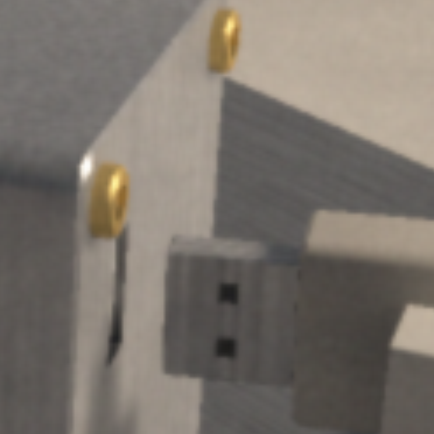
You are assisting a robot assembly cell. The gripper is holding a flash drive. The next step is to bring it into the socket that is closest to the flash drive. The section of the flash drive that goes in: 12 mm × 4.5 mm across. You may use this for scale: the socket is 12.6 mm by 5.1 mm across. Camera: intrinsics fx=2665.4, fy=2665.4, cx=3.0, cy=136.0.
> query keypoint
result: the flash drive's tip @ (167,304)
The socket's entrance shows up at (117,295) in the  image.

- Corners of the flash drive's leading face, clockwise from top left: (173,233), (169,355), (161,375), (165,251)
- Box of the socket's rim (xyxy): [106, 220, 128, 370]
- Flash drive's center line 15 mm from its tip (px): (334,320)
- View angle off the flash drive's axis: 82°
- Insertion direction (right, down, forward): [-0.95, -0.14, 0.26]
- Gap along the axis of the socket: 4.7 mm
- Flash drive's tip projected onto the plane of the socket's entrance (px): (117,296)
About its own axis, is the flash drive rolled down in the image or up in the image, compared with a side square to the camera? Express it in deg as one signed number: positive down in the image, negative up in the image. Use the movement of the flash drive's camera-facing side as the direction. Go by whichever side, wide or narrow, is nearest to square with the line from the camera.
24
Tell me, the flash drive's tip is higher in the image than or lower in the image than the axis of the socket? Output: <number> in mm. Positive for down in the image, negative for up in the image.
0.1
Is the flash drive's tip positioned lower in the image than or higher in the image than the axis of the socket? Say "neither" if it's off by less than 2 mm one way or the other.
neither
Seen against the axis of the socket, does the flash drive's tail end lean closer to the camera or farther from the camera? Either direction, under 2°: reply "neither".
Farther
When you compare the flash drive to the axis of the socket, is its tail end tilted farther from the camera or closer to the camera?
Farther
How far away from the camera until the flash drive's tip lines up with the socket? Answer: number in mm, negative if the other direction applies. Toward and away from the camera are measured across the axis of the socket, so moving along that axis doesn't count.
0.1
